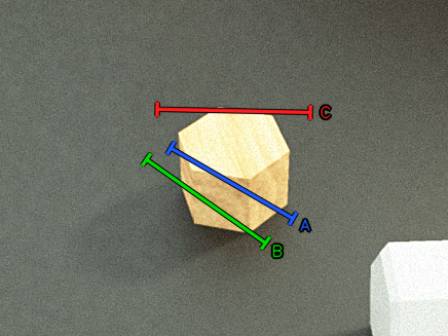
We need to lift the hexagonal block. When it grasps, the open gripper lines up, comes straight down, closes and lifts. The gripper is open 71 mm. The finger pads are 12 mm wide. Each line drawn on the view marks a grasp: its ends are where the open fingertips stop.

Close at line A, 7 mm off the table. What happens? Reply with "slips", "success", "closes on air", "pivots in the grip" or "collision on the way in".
success
